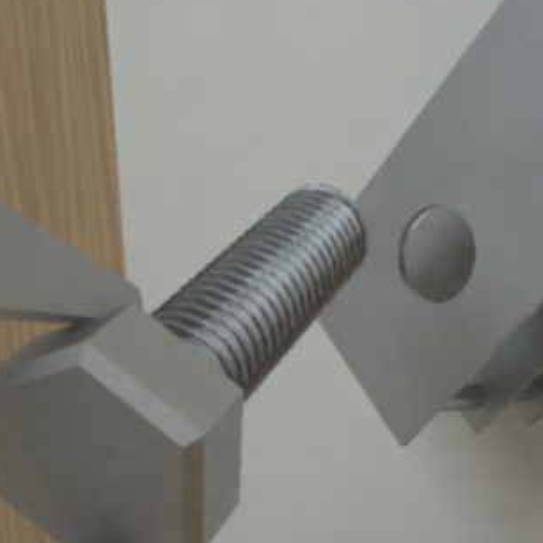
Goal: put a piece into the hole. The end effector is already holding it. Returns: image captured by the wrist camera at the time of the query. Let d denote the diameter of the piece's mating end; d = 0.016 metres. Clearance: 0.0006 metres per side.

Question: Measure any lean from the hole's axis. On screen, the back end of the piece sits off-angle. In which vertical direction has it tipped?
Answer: Down

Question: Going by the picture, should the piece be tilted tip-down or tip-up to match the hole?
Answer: tip-down

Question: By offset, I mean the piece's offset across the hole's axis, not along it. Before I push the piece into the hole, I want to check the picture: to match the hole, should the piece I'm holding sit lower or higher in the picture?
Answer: lower

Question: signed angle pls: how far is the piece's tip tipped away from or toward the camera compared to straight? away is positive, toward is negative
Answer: +23.5°

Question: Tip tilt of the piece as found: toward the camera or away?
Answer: As found, the tip is tilted 23.5° away from the camera.

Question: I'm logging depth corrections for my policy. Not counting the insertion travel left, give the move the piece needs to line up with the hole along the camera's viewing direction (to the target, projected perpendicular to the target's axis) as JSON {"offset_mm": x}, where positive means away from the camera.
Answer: {"offset_mm": 3.6}

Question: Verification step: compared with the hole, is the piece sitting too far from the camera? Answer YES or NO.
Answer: NO
